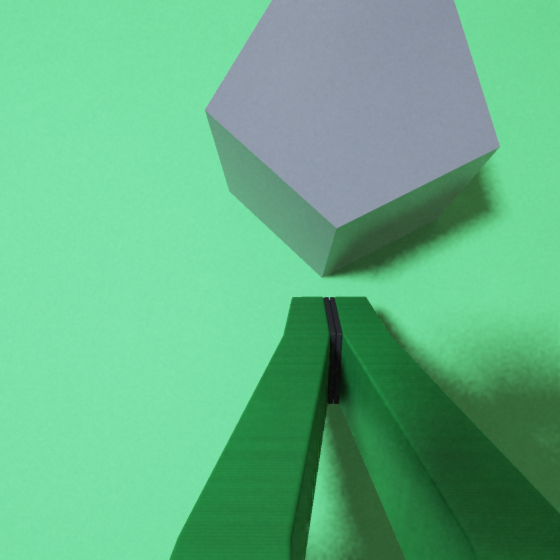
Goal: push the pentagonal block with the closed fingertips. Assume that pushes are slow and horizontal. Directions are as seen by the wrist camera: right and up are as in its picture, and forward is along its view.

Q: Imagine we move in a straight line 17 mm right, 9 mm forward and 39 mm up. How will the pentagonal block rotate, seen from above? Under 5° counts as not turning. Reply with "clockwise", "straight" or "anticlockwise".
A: anticlockwise

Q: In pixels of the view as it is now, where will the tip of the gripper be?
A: (384, 182)

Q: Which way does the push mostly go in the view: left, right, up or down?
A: up
